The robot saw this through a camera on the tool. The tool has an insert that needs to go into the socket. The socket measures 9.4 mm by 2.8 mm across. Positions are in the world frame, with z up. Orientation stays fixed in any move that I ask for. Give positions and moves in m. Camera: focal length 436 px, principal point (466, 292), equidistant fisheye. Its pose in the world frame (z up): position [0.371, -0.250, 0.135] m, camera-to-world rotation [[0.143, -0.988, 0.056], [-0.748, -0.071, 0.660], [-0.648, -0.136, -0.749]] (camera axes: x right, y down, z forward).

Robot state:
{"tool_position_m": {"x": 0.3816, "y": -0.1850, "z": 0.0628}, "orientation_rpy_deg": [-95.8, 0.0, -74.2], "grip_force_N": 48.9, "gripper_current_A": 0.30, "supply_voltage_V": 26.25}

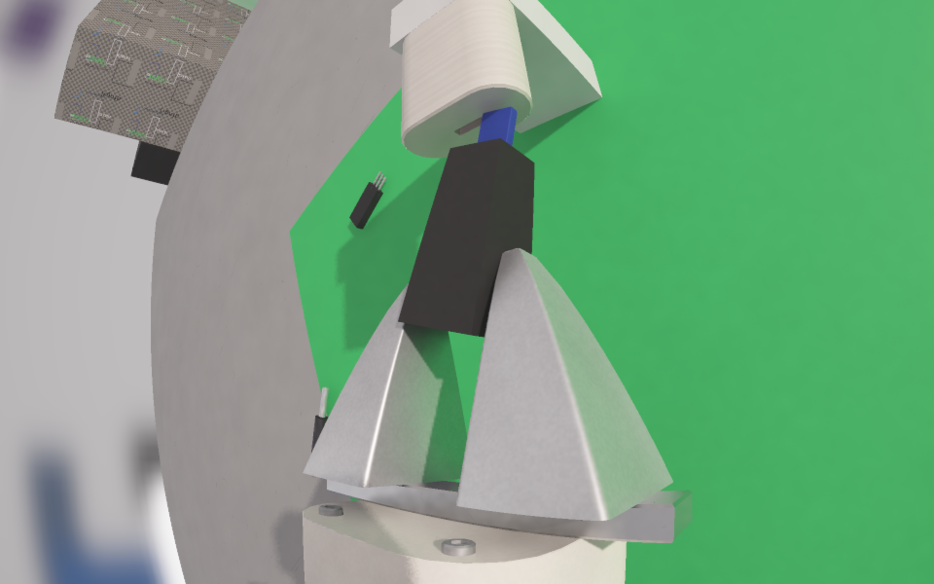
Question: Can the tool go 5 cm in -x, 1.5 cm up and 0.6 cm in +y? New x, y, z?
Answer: {"x": 0.3316, "y": -0.1790, "z": 0.0778}
